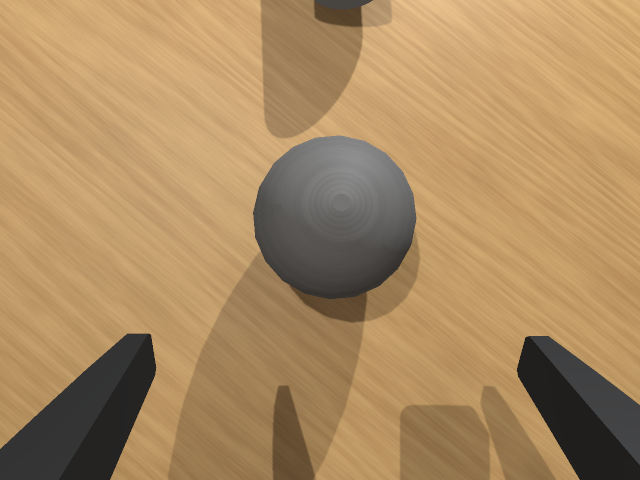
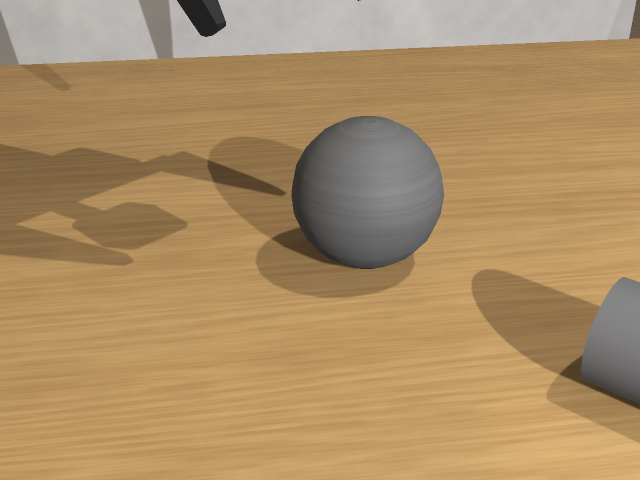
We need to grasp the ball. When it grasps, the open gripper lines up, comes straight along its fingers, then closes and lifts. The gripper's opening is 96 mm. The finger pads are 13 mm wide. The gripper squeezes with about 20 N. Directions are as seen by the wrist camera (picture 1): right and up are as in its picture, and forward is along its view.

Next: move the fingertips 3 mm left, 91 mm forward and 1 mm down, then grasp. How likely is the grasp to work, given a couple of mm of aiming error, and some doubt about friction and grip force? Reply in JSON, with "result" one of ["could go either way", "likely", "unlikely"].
{"result": "unlikely"}
